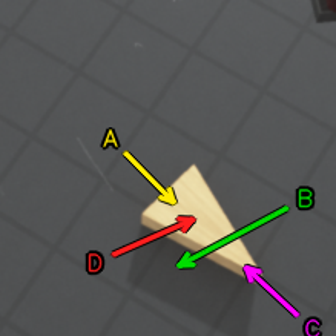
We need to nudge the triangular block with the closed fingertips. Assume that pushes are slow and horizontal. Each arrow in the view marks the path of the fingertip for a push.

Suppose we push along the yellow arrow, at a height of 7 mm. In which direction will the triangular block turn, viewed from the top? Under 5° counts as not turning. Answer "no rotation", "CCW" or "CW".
no rotation
